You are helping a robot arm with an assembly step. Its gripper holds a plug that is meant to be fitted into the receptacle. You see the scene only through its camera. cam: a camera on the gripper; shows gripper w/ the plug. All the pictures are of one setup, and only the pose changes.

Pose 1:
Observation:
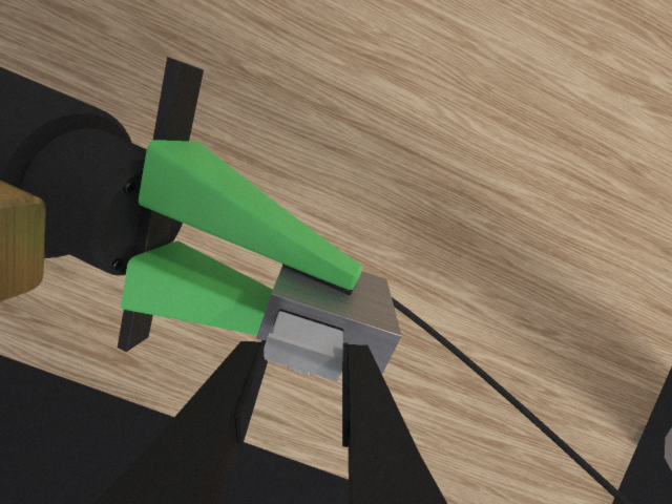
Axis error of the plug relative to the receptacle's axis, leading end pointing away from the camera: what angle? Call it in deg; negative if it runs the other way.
0.1
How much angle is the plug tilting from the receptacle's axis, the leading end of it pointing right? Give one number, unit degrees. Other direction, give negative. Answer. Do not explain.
-0.2
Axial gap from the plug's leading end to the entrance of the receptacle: 0.7 mm

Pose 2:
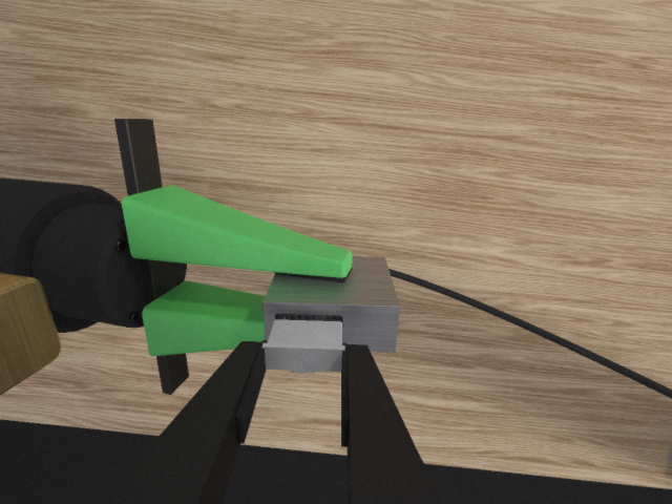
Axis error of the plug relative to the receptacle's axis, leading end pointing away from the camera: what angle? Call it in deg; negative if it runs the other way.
0.0
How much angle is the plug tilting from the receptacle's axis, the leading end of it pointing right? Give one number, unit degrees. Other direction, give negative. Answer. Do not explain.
0.0
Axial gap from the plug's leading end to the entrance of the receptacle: 3.1 mm

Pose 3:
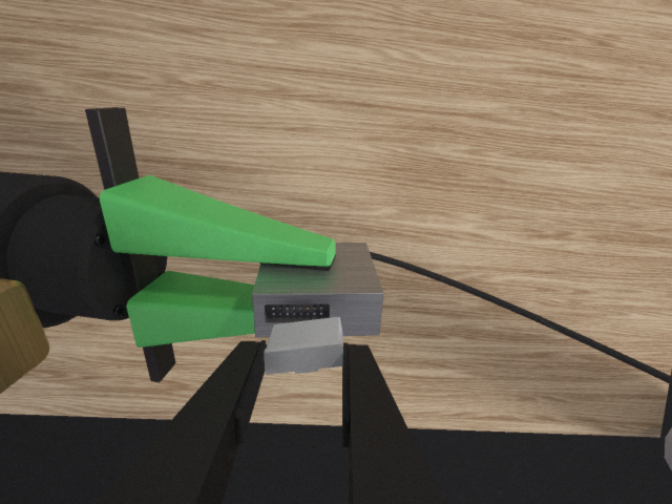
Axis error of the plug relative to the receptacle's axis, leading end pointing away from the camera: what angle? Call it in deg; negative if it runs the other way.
3.9
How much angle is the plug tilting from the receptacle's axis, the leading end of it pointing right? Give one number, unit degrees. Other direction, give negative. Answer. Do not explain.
4.7
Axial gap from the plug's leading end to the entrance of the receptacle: 9.4 mm

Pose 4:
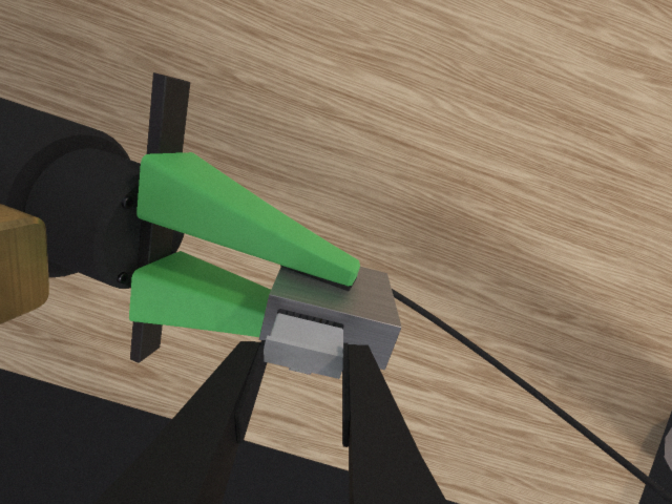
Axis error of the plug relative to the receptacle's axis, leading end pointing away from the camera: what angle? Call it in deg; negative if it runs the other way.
0.0
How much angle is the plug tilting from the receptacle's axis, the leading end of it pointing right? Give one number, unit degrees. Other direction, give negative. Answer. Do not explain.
-0.4
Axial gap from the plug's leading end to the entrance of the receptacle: 2.4 mm

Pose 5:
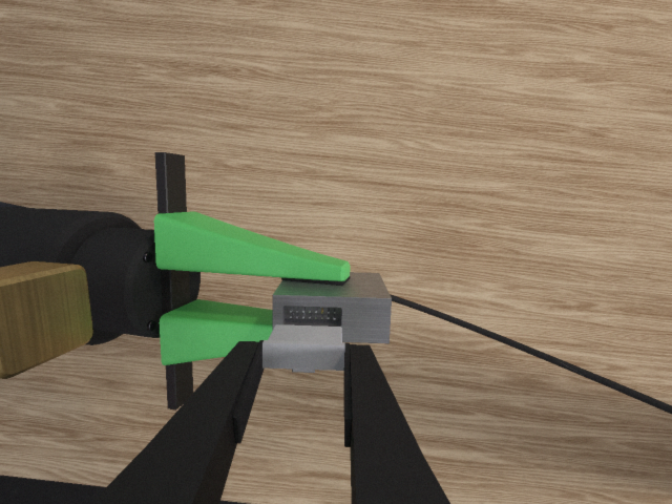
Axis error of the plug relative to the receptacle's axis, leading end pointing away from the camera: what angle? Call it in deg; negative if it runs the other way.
0.0
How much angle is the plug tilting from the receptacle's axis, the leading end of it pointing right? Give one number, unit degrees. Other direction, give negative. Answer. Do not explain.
0.0
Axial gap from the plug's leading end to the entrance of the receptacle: 19.7 mm

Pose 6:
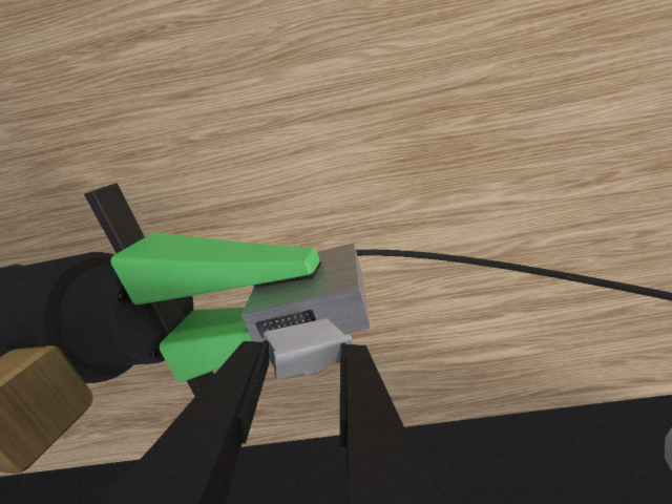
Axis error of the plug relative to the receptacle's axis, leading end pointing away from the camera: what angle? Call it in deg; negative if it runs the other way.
13.7
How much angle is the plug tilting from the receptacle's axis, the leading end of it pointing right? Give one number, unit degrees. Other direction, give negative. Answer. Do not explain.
-23.6
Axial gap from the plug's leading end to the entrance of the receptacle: 17.0 mm

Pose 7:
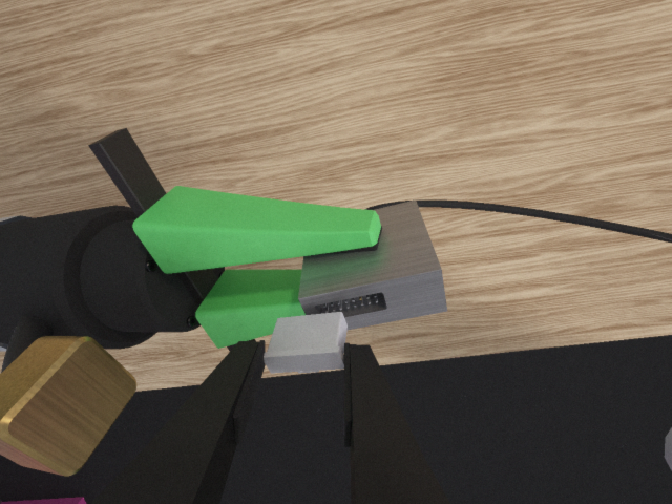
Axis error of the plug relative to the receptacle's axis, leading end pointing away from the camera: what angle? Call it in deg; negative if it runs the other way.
-2.7
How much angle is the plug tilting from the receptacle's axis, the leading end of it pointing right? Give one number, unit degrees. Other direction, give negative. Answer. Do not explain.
6.5
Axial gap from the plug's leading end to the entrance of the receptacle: 2.8 mm

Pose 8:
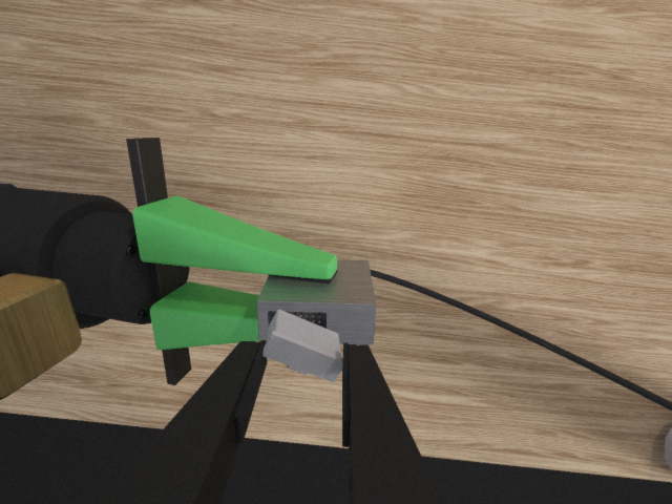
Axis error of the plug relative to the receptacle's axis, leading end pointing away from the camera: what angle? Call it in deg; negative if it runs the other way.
1.4
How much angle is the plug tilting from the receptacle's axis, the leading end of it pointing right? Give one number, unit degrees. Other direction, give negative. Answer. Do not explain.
-5.5
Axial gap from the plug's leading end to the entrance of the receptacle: 19.6 mm
